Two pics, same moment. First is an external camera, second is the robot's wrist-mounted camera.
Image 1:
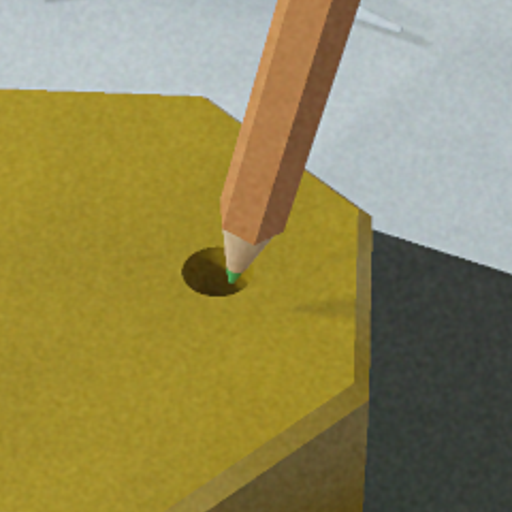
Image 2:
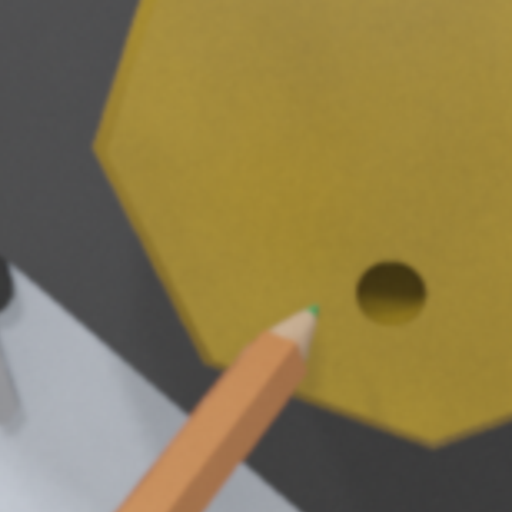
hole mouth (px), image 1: (217,271)
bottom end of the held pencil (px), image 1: (231,280)
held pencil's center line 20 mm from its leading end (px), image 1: (263,178)
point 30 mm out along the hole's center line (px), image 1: (216,71)
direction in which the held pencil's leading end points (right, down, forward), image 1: [-0.18, 0.58, 0.79]
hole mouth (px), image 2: (391,293)
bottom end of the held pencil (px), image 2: (316,307)
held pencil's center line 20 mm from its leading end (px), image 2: (252,390)
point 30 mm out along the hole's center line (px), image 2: (372,402)
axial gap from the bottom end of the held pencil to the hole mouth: 6 mm
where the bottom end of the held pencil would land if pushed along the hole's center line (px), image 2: (321,286)
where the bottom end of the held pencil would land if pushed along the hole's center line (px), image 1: (232,320)

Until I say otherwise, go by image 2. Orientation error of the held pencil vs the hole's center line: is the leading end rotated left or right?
right

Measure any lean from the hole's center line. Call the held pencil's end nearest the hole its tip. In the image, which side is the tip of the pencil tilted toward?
Right

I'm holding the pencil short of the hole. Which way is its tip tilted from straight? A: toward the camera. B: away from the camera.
A

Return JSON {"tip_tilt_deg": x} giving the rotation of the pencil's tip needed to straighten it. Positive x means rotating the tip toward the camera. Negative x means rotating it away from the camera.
{"tip_tilt_deg": -8.4}

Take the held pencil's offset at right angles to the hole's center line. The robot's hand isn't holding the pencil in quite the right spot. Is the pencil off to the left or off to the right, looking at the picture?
It's off to the left.

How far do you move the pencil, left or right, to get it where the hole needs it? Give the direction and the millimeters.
8 mm right
